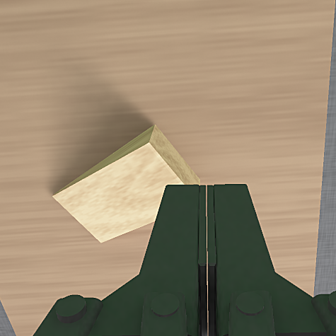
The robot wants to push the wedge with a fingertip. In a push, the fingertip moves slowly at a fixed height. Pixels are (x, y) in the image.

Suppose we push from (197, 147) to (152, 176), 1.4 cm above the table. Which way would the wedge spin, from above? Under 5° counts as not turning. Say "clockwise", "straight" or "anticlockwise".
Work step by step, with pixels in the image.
In the image, it goes mostly left.
The center of mass is at (138, 185).
The push's line passes through the center of mass.
Pushing left, through the center of mass, slides it with almost no turn.
Answer: straight
